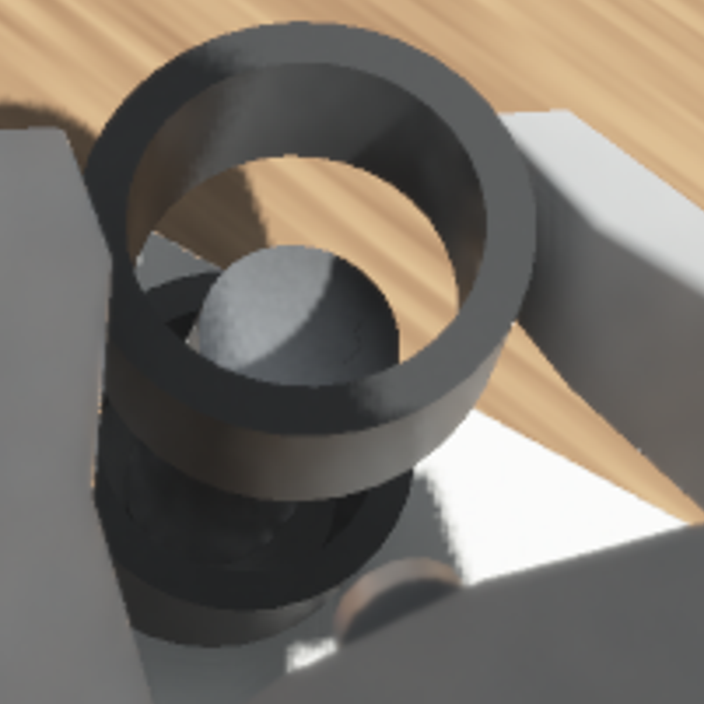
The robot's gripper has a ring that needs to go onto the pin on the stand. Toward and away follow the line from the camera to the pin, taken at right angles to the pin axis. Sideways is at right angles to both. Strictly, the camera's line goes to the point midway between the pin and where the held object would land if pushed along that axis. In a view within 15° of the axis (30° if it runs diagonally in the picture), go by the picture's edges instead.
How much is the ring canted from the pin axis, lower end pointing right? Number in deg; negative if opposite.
9
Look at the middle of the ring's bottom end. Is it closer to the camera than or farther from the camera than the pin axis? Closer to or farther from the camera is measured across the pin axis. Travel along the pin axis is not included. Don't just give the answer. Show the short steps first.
Lower end at [294, 300], pin at [300, 338]
Gap along the axis ≈ 3.1 mm
Pushed straight on, it lands at [285, 316]
Its miss has a component of 11.6 px farther from the camera
Scale that way ≈ 10.86 px/mm
Offset = 11.6 / 10.86 = 1.1 mm
Answer: farther
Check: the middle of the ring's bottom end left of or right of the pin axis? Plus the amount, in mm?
left, 2.0 mm
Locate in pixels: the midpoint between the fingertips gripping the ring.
[278, 203]
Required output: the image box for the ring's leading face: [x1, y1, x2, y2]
[84, 118, 503, 501]
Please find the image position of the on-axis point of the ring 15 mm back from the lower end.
[307, 217]
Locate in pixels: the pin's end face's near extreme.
[251, 420]
